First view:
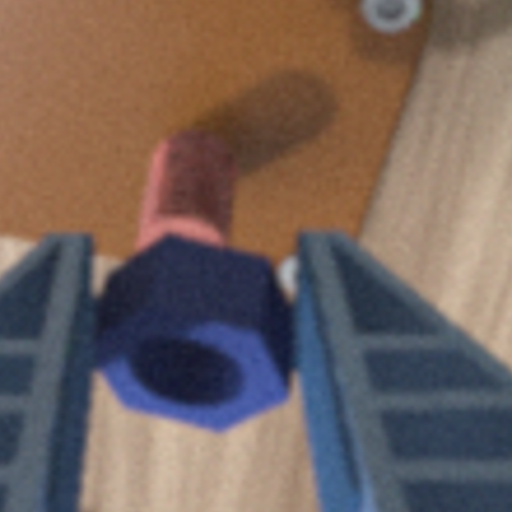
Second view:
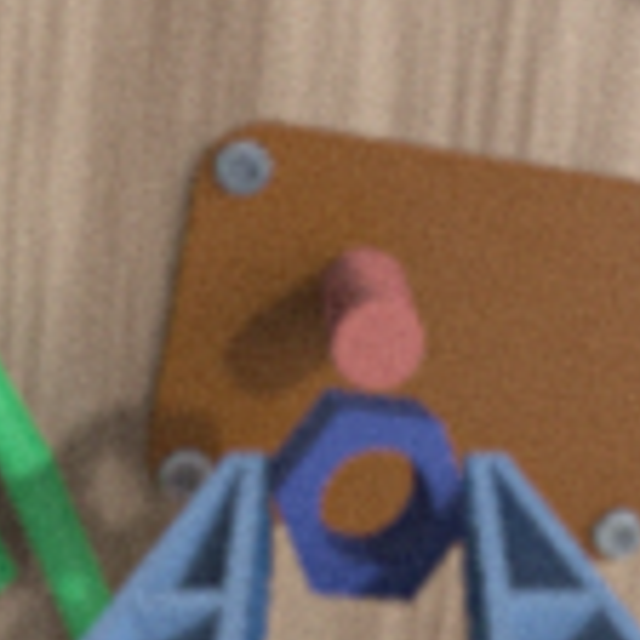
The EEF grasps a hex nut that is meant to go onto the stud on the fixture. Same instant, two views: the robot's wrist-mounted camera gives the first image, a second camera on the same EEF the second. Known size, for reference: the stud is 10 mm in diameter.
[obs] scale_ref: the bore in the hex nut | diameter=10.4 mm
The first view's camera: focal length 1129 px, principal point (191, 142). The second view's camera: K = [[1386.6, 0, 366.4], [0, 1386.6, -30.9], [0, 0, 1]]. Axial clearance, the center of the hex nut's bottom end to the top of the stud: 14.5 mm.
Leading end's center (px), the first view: (203, 296)
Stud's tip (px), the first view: (182, 253)
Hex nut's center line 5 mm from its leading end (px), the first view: (193, 340)
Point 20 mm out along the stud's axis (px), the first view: (162, 390)
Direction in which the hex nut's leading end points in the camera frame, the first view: [0.19, -0.69, 0.70]
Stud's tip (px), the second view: (377, 347)
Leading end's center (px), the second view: (358, 478)
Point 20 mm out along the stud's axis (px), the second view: (400, 437)
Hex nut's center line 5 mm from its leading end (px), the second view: (368, 494)
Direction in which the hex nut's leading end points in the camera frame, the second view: [-0.20, 0.06, 0.98]
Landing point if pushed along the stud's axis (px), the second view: (346, 409)
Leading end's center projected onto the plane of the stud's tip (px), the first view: (214, 203)

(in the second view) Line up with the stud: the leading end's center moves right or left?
Right

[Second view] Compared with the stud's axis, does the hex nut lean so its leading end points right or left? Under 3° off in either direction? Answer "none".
Left

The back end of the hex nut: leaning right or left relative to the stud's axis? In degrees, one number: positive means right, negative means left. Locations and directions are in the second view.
8

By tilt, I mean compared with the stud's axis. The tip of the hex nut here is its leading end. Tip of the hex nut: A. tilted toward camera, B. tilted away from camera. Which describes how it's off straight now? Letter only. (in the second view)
B

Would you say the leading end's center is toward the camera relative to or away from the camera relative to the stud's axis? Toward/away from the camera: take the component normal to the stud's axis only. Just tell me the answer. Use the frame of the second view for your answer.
Away

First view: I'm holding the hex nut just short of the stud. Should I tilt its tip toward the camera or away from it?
Away from the camera.

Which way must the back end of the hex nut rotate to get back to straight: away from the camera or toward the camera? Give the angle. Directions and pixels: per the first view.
Toward the camera, 12°
